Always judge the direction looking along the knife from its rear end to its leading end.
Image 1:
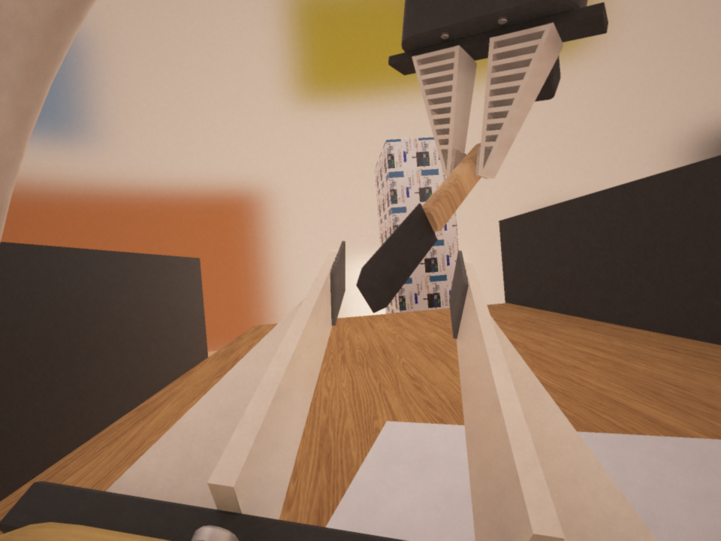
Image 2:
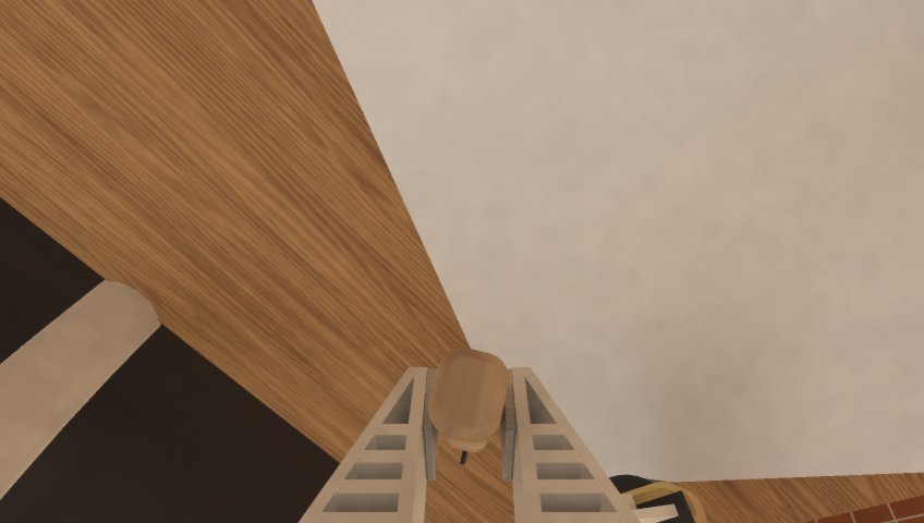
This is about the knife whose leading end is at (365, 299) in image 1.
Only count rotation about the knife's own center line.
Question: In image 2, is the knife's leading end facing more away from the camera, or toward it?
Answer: away
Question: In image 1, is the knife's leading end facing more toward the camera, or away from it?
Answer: toward
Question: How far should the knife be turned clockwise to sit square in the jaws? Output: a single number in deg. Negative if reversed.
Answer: -14
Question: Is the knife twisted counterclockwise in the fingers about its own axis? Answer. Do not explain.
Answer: no
